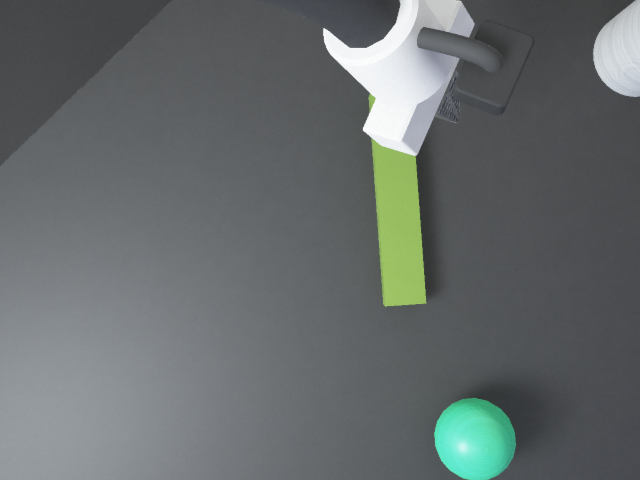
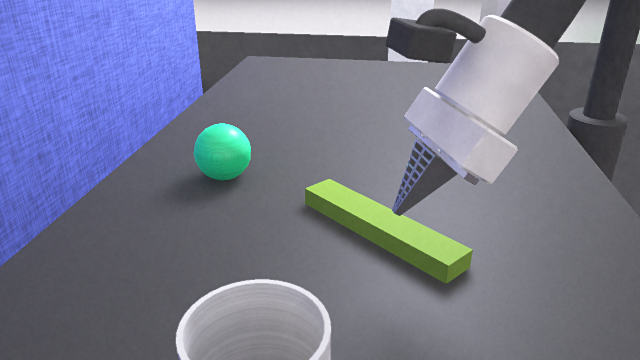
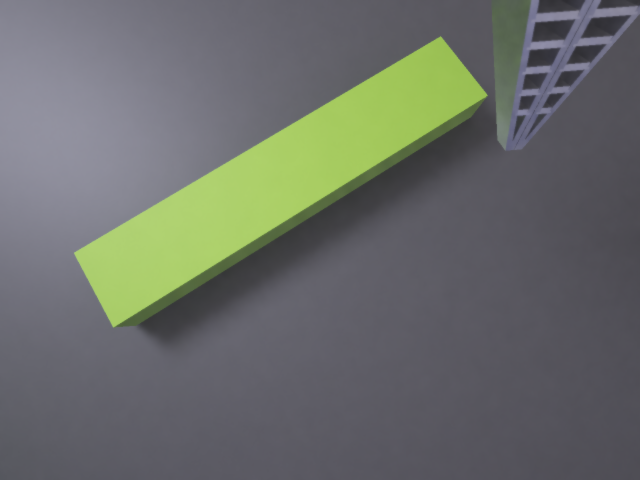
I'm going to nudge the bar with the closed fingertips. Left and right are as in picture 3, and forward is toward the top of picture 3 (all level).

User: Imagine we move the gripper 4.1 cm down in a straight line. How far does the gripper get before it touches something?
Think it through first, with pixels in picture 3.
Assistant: Path of the gripper's tip: [509, 144] to [465, 183]
Height above the table: 7.1 cm to 3.1 cm
Nothing is in the way.
Answer: All the way
